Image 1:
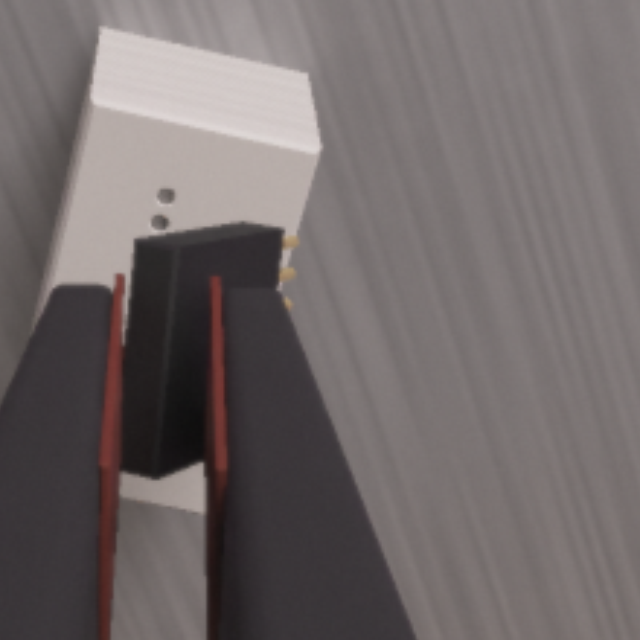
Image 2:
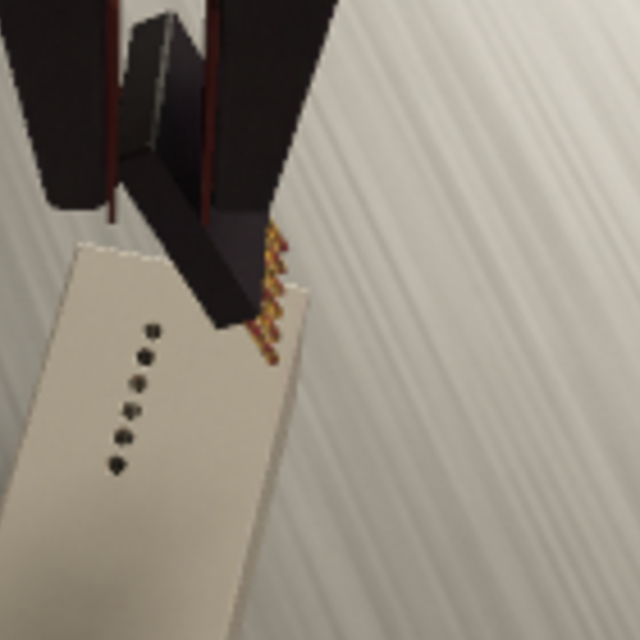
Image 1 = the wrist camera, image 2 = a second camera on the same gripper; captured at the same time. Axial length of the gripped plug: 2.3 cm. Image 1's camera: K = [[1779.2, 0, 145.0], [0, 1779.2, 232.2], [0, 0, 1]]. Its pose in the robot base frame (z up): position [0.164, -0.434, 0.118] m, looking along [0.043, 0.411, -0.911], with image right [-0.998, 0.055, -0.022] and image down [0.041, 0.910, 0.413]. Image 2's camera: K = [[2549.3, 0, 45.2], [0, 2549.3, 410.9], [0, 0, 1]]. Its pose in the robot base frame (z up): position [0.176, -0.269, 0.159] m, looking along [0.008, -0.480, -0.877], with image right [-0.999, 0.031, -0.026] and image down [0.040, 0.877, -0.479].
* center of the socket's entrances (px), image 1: [149, 263]
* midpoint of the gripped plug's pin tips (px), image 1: [284, 320]
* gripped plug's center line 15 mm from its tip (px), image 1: [197, 345]
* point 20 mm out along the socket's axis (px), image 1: [143, 376]
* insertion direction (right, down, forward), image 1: [0.02, -0.41, 0.91]
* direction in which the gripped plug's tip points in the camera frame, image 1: [0.49, -0.07, 0.87]
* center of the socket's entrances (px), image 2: [134, 397]
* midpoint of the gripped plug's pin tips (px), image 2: [279, 303]
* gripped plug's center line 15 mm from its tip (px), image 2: [191, 163]
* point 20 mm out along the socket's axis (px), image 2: [135, 266]
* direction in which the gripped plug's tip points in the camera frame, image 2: [0.48, 0.66, 0.58]
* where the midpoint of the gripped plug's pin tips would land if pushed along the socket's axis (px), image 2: [270, 385]
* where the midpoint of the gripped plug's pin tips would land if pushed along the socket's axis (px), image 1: [277, 252]
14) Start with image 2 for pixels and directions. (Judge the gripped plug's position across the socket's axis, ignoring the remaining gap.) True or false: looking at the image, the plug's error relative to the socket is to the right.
True
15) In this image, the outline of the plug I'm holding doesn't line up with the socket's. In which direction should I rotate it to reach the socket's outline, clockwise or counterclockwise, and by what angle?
Clockwise, 12°.
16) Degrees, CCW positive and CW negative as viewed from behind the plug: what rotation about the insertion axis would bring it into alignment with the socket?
-12°
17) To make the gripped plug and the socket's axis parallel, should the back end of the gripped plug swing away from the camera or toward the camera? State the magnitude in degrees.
toward, 18°
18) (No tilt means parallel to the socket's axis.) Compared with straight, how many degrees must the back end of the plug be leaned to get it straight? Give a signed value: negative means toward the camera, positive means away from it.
-18°
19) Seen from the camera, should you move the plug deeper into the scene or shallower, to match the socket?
Shallower
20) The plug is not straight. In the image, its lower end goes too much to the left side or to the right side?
right
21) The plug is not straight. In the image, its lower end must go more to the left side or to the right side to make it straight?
left
